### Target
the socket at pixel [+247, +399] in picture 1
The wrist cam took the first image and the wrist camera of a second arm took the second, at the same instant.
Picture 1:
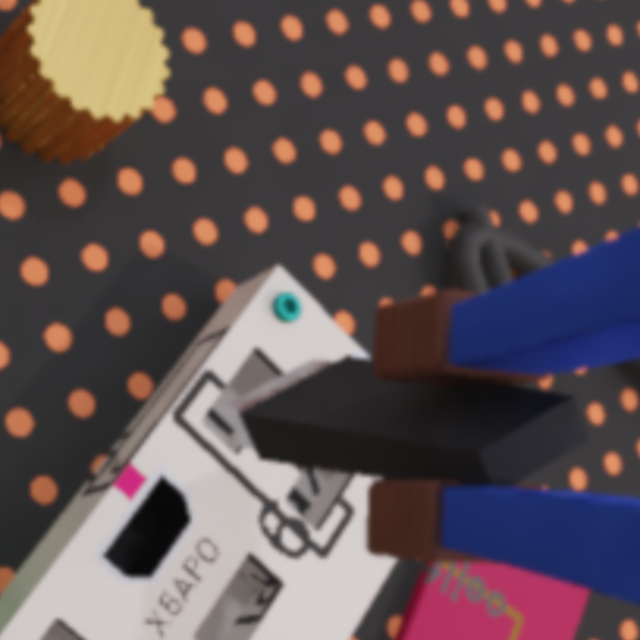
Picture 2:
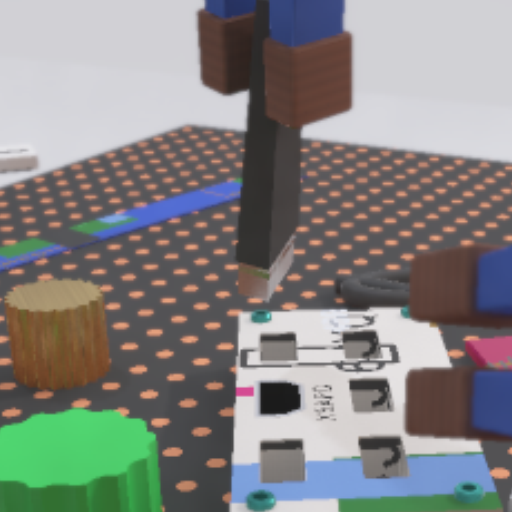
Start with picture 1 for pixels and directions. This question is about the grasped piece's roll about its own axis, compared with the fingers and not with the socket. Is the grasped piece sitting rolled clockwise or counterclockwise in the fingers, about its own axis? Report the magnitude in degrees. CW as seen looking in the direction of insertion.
counterclockwise, 31°
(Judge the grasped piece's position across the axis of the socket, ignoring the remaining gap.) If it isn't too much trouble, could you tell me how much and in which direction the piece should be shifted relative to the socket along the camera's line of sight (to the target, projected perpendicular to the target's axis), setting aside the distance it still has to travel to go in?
8 mm away from the camera
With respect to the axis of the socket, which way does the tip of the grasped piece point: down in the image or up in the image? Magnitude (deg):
up, 12°
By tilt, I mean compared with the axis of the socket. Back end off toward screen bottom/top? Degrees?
Toward screen bottom, 12°
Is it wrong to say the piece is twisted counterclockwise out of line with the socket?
Yes
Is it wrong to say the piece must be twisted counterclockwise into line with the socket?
No
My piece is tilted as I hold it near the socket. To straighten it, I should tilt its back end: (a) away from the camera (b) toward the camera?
a
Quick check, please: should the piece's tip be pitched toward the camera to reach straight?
Yes
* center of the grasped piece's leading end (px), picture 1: [275, 402]
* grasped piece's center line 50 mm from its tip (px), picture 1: [446, 430]
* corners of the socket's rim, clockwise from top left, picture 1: [256, 343], [292, 379], [237, 457], [199, 421]
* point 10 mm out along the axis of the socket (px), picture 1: [278, 388]
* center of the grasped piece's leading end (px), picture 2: [265, 279]
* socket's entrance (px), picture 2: [278, 346]
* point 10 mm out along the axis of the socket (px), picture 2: [276, 307]
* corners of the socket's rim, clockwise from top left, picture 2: [259, 333], [296, 331], [298, 360], [259, 362]
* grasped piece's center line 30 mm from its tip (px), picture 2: [272, 164]
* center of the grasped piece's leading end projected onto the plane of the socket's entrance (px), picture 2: [268, 360]
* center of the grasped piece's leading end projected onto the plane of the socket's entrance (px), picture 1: [212, 425]
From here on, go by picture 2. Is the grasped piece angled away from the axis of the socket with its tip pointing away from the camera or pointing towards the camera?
away
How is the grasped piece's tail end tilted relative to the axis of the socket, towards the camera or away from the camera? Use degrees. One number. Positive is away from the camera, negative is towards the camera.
-16
